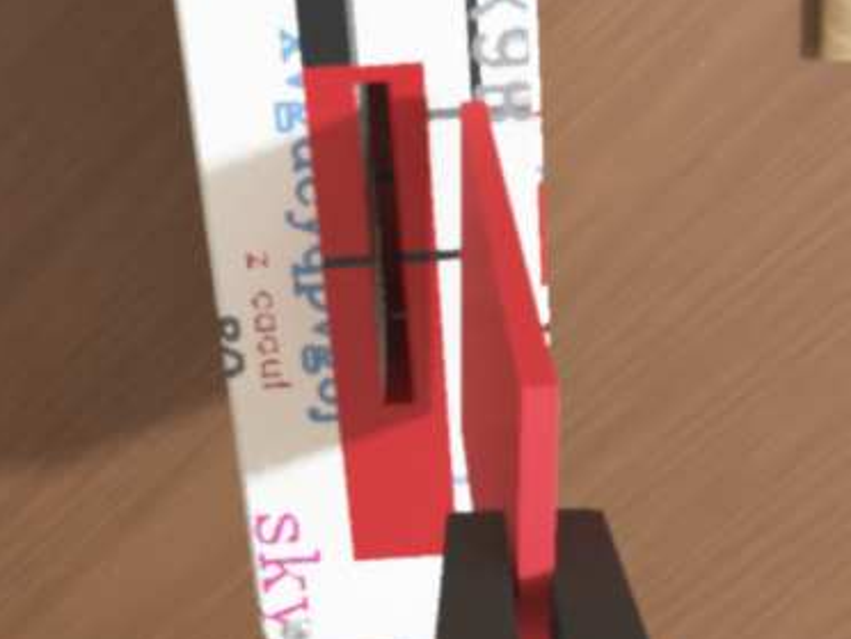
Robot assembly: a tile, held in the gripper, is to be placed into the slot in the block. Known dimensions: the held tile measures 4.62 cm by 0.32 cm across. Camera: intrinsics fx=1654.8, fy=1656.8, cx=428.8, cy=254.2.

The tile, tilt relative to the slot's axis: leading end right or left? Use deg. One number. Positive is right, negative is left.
-2
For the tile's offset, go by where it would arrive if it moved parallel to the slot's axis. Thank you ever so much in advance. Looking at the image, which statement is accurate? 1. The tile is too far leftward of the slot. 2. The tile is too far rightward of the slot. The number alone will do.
2
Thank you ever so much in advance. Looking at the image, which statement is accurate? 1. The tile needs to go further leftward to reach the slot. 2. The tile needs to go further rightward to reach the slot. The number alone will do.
1
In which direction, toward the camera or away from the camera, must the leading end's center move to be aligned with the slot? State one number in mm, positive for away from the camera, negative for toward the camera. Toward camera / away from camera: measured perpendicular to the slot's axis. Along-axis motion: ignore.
+0.8
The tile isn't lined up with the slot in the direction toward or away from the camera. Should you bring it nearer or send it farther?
Farther
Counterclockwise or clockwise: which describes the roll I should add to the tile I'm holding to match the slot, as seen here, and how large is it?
Counterclockwise, 3°.
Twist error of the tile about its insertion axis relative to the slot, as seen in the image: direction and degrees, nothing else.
clockwise 3°
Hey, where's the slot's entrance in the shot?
(385, 252)
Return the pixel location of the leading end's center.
(471, 270)
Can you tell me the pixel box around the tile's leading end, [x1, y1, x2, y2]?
[459, 99, 485, 426]
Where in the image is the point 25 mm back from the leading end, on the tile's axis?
(489, 368)
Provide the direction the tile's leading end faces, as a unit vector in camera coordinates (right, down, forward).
[-0.06, -0.43, 0.90]
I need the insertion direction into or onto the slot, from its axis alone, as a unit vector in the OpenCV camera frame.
[-0.02, -0.44, 0.90]
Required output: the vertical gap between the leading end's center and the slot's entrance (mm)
7.9
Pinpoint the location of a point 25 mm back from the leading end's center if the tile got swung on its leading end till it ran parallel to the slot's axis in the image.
(480, 368)
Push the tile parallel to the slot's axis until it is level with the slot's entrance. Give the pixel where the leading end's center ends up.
(469, 244)
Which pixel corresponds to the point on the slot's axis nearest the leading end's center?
(385, 279)
